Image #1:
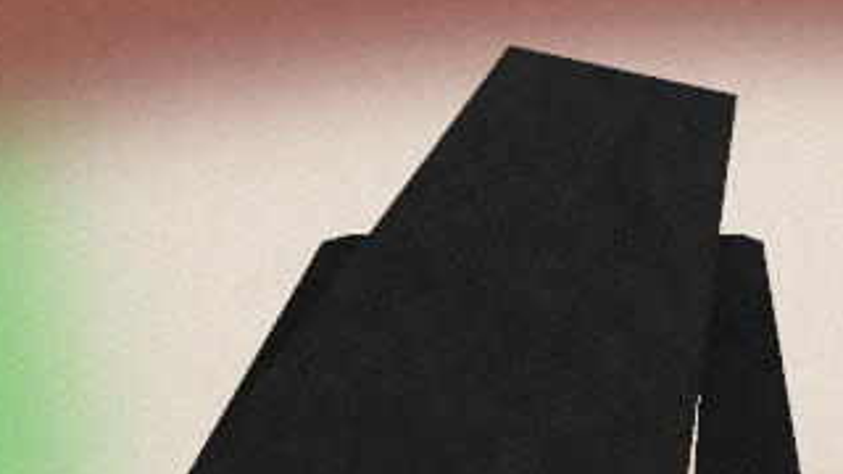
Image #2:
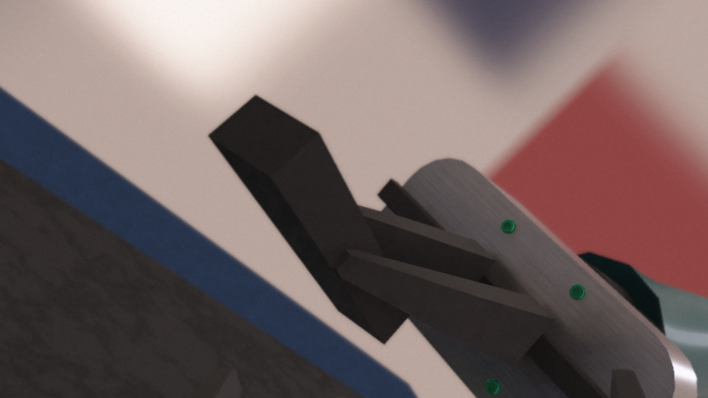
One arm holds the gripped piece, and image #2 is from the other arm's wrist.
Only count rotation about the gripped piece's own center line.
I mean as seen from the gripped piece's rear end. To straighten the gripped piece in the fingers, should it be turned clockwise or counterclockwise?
counterclockwise
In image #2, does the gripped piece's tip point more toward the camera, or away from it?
toward
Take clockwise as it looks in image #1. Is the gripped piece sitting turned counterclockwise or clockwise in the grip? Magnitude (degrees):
clockwise, 13 degrees
